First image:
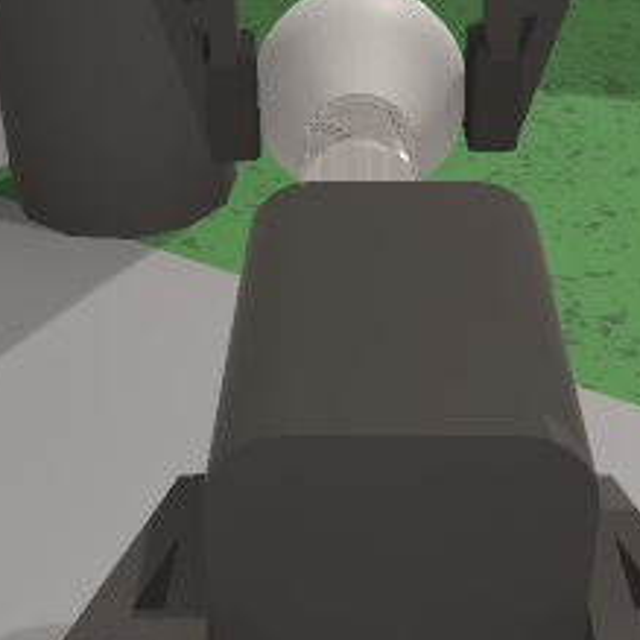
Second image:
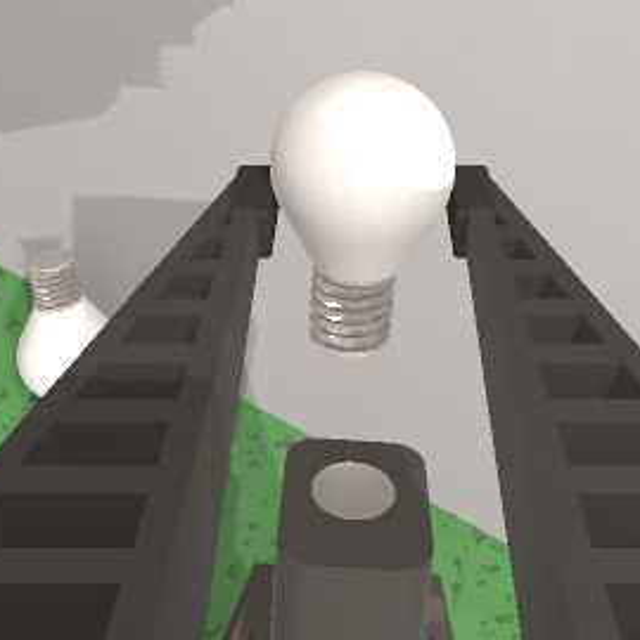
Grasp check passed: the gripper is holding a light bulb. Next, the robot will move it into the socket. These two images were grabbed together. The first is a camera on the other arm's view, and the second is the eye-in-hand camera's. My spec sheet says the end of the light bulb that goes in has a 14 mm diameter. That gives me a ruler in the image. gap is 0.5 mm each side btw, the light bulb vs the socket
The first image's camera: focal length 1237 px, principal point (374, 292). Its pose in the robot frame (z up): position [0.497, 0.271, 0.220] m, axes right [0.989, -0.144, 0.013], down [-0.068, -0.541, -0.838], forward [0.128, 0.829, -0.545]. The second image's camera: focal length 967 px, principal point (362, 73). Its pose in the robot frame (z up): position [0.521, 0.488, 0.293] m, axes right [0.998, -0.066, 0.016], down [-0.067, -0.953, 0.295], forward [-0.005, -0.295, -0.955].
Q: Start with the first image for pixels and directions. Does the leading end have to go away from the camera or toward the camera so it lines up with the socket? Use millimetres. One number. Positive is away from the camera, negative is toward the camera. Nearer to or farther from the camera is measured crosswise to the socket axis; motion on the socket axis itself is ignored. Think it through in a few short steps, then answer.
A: The first image: leading end at (358, 195), socket at (388, 353)
The second image: leading end at (348, 338), socket at (353, 489)
Let g be the gap along the axis, d the offset away from the first image's camera, and s the offset to the right in the first image
s ≈ -3.1 mm
In the first image it looks 18.6 mm out along the axis: 0.57 g - 0.82 d - 0.02 s = 18.6
In the second image it looks 23.4 mm out along the axis: 0.78 g + 0.63 d + 0.04 s = 23.4
Solving: g = 31.0 mm, d = -1.1 mm
=> +1.1
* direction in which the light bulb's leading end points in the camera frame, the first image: [0.01, 0.52, -0.86]
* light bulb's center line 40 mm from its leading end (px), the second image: (366, 113)
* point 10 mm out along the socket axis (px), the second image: (357, 442)
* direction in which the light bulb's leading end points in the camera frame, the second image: [-0.07, 0.96, 0.26]
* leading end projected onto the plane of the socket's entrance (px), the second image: (335, 493)
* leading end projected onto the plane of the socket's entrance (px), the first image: (355, 344)
